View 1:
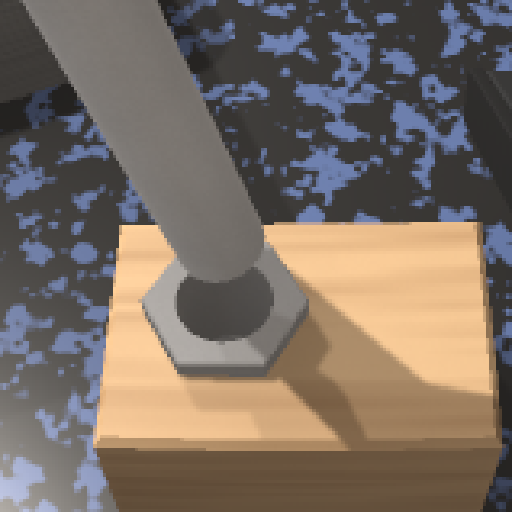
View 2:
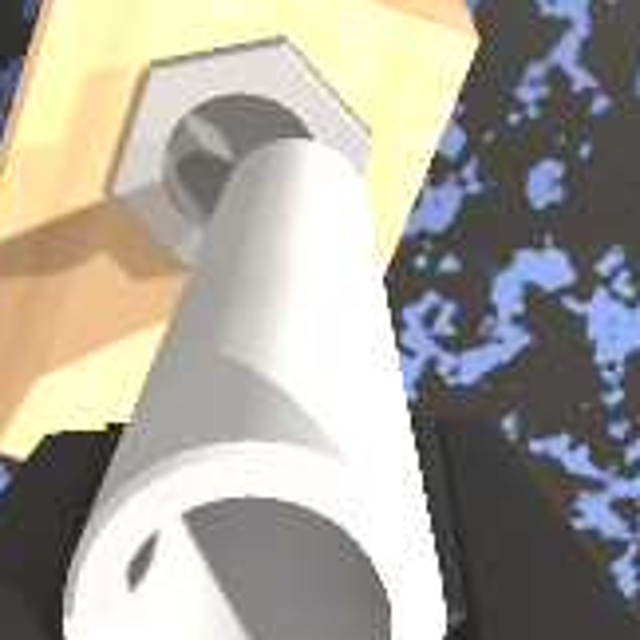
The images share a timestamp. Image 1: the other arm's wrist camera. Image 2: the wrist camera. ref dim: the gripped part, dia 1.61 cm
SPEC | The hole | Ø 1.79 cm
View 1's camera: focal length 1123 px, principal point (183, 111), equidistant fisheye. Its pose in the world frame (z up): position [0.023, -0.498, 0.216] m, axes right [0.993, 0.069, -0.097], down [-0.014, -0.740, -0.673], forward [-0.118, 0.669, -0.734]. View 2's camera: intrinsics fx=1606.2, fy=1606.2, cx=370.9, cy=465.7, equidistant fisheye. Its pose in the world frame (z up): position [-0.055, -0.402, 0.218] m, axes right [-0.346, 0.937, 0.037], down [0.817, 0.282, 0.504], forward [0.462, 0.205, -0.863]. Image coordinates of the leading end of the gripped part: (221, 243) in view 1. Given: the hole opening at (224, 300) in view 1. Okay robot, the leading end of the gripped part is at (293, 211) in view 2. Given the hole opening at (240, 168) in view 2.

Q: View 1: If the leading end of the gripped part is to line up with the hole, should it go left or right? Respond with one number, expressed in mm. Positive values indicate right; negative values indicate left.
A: -1

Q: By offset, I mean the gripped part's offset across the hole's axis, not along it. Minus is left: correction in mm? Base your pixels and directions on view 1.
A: -1 mm

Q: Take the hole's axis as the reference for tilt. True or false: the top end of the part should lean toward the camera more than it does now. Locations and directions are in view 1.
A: False

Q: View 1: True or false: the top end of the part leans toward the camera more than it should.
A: True

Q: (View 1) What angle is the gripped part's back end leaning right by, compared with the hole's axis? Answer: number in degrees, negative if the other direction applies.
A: -12

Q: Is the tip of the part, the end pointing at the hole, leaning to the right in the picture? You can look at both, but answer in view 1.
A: Yes

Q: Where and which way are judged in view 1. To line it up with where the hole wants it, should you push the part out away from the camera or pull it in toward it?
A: Pull in

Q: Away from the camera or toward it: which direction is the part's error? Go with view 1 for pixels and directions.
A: Away from the camera.
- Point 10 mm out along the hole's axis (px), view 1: (220, 269)
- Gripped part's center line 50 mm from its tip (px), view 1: (126, 68)
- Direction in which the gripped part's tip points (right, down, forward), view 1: [0.30, 0.60, 0.75]
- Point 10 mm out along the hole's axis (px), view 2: (237, 199)
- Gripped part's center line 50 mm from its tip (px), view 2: (284, 307)
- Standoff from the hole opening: 9 mm
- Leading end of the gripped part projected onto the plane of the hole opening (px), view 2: (294, 183)
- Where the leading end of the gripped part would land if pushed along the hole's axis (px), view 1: (224, 271)
